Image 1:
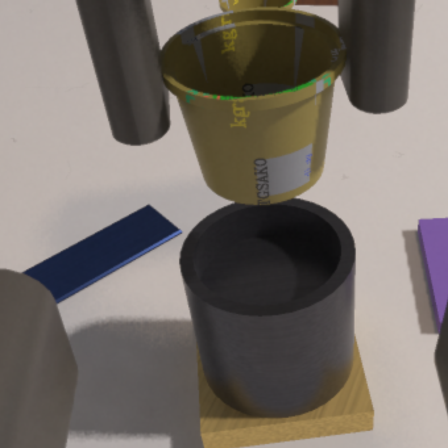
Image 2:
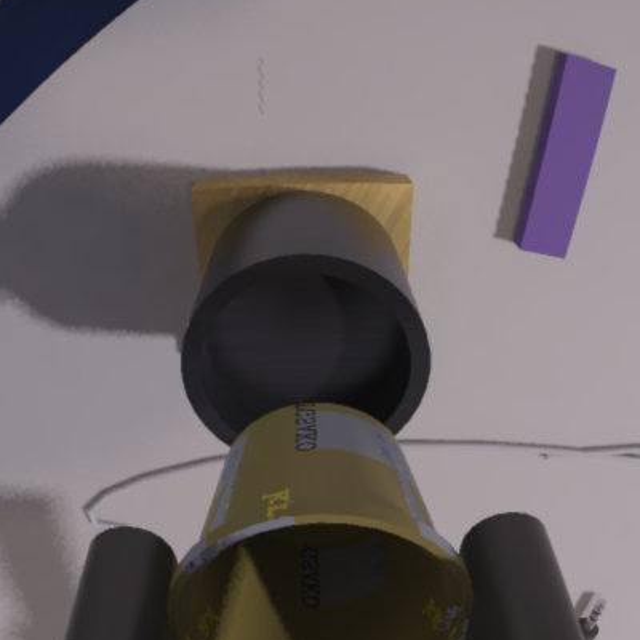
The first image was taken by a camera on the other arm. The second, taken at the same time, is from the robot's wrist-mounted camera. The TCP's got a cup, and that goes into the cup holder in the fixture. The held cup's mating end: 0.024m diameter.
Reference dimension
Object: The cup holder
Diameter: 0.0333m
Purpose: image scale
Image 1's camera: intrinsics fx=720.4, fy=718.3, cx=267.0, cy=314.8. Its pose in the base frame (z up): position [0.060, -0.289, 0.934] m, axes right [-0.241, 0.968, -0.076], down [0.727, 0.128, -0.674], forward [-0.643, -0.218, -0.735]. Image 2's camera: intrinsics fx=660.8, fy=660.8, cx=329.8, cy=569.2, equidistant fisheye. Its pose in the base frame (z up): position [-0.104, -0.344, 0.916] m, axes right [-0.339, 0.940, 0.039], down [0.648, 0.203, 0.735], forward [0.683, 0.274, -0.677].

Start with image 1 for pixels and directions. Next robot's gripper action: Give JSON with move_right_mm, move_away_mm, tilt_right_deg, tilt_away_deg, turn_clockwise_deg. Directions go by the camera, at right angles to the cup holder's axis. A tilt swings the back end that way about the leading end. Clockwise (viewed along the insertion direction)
{"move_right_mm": -1.0, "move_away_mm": 2.2, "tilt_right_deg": 0, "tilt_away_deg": 0, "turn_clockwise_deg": 0}
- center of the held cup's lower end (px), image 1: [263, 166]
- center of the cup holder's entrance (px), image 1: [266, 251]
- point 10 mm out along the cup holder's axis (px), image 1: [263, 216]
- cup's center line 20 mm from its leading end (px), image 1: [254, 72]
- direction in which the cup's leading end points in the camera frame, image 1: [0.08, 0.67, 0.73]
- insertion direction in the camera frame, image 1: [0.08, 0.67, 0.73]
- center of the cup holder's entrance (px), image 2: [305, 371]
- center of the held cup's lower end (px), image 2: [315, 480]
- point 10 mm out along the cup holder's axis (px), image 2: [306, 405]
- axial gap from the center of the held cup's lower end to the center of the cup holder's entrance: 0.0245 m
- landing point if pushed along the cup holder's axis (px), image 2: [312, 382]
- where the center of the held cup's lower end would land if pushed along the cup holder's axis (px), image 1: [272, 257]
